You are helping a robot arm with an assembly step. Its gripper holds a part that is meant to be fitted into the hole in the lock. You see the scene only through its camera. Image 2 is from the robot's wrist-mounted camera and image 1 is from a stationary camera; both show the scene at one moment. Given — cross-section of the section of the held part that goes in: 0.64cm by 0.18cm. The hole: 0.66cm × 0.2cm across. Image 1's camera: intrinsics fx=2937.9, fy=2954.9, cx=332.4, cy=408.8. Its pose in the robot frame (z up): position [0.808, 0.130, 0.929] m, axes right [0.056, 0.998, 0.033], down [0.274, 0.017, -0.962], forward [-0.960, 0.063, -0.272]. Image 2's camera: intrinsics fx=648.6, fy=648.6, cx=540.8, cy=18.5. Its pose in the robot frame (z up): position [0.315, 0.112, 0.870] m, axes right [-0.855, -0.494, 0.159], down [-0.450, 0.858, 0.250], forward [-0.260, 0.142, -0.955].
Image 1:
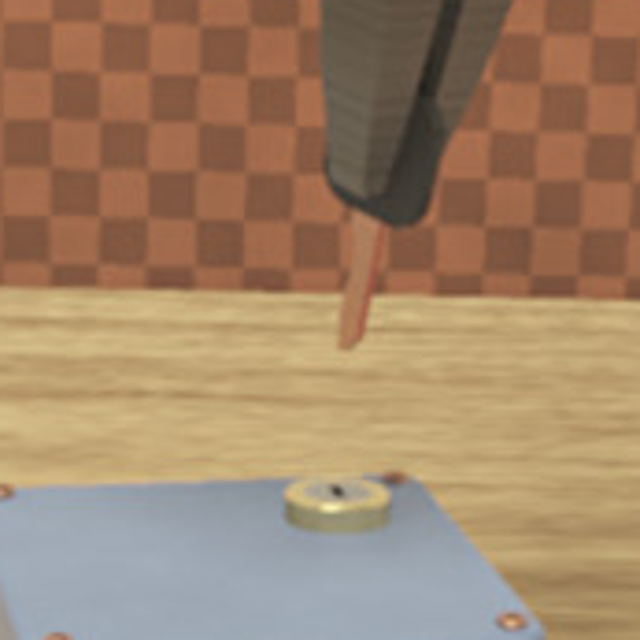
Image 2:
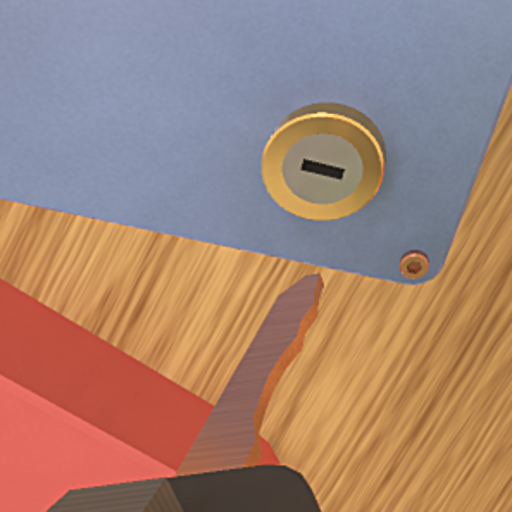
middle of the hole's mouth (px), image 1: (337, 492)
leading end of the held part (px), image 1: (344, 349)
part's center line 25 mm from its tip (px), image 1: (369, 217)
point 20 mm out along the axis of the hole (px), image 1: (341, 383)
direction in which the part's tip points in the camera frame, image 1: [-0.18, 0.91, 0.38]
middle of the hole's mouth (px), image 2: (322, 169)
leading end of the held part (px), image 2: (315, 280)
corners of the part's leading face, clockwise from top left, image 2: (305, 275), (320, 273), (324, 285), (309, 287)
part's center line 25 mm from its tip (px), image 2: (213, 477)
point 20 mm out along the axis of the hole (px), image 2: (298, 241)
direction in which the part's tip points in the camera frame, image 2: [0.02, -0.30, 0.95]
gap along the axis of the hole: 25.4 mm
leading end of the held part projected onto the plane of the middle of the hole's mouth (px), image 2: (342, 180)
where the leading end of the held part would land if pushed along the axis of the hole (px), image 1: (339, 486)

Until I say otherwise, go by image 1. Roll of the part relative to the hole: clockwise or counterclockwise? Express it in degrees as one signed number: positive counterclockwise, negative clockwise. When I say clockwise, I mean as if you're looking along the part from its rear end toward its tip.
32

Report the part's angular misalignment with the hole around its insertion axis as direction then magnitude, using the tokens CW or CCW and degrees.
CCW 32

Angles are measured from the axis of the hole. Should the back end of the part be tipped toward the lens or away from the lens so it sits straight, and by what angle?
Away from the lens, 7°

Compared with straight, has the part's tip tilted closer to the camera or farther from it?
Farther from the camera.

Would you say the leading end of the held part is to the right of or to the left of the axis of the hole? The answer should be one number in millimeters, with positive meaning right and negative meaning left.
0.3

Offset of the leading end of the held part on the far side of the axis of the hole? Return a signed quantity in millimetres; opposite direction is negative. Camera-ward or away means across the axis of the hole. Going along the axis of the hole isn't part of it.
3.6

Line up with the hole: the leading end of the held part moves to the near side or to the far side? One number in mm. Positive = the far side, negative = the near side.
-3.6

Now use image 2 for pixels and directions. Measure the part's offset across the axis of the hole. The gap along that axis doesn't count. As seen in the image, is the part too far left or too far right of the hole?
Too far right

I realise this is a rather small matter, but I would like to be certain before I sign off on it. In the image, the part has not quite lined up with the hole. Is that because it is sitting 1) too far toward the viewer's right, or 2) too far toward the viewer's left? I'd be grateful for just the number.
1

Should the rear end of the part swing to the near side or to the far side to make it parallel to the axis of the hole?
near side

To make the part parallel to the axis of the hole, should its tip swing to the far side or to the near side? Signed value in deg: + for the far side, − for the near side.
7
